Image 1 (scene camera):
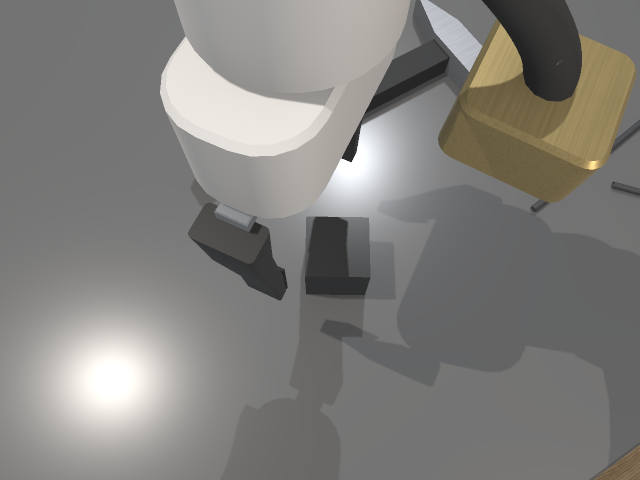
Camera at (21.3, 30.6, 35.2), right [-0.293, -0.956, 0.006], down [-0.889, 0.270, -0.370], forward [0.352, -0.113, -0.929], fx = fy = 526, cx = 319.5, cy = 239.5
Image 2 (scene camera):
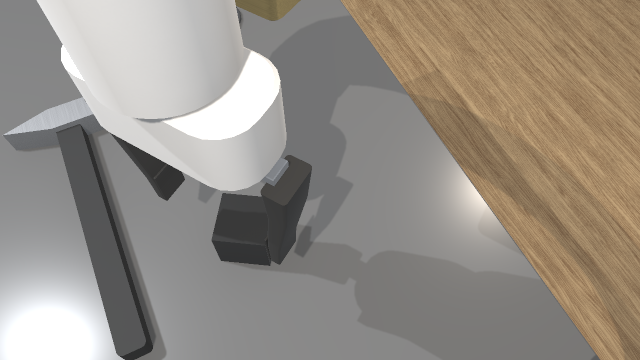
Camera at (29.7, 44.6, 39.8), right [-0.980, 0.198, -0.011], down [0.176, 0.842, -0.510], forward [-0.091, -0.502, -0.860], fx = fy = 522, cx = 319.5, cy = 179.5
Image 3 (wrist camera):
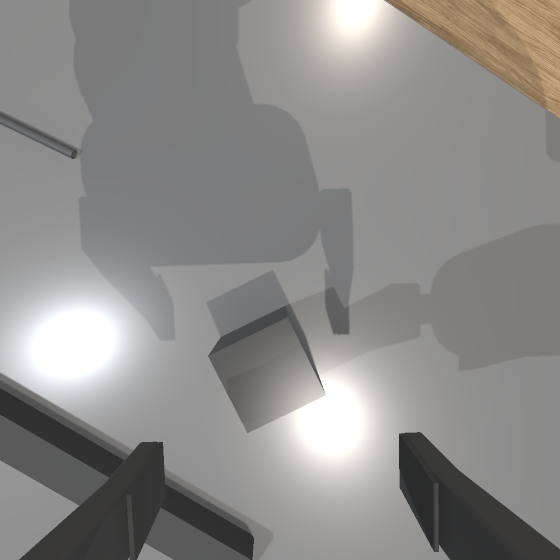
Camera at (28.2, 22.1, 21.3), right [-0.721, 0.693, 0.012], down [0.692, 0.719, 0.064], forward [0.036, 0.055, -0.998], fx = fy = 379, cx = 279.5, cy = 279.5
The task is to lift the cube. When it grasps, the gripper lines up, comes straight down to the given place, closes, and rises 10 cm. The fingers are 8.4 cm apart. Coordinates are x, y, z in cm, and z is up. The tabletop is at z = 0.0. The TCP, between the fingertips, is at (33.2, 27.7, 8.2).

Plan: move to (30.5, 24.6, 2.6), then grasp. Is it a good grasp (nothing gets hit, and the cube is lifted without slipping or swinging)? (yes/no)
no

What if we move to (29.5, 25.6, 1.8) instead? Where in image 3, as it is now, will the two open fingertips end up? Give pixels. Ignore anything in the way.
(222, 323) and (384, 317)

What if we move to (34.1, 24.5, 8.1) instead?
(83, 421) and (320, 412)

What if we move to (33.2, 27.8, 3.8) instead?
(193, 418) and (370, 412)

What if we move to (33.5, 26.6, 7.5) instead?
(145, 444) and (369, 436)

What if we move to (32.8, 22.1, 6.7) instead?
(81, 339) and (297, 332)

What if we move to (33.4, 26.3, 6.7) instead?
(146, 427) and (359, 419)

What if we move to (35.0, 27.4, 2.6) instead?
(168, 426) and (334, 421)
